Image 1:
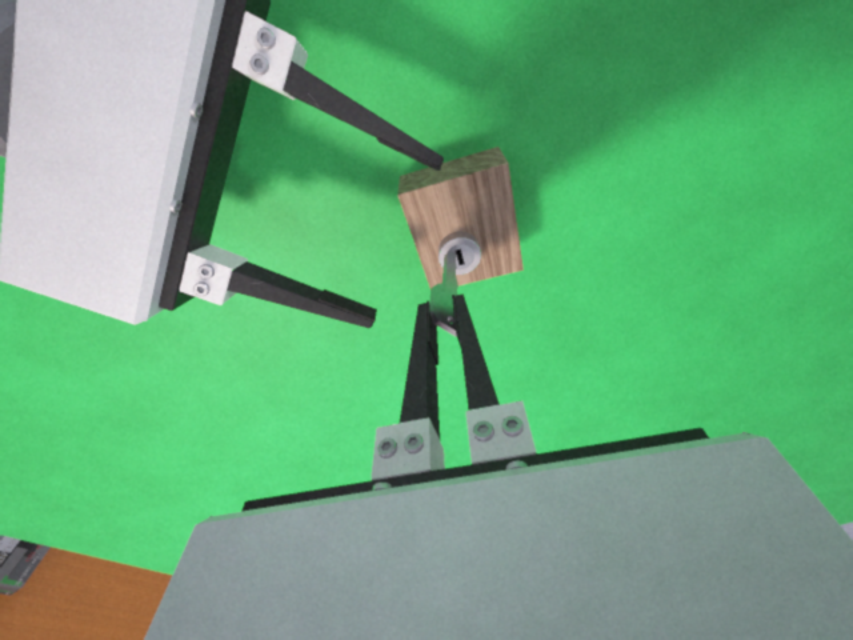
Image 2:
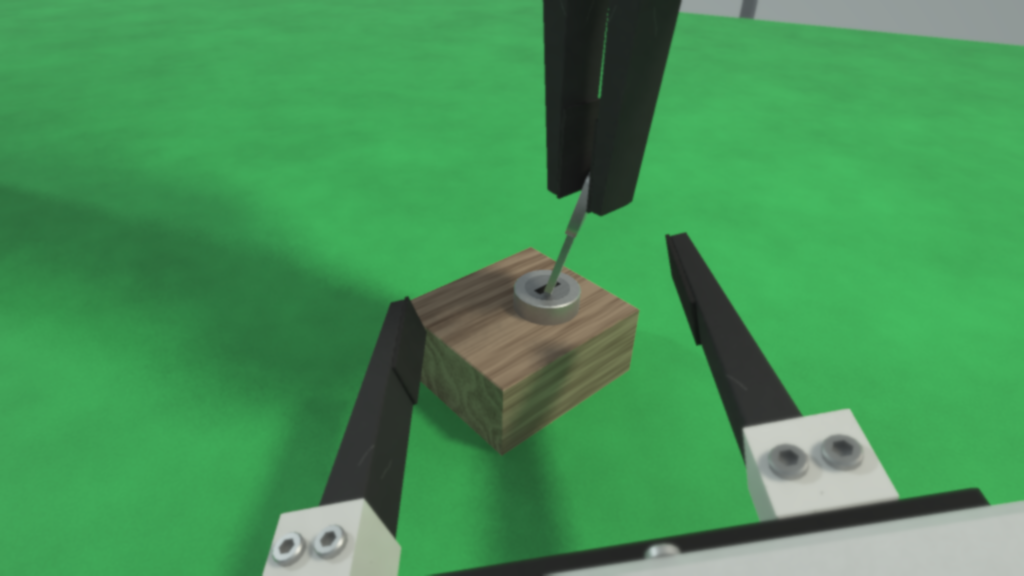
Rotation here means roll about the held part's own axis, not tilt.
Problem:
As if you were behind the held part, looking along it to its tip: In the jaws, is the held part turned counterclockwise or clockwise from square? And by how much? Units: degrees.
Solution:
32° counterclockwise

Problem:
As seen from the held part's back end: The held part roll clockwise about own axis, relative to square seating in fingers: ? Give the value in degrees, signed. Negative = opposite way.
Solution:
-32
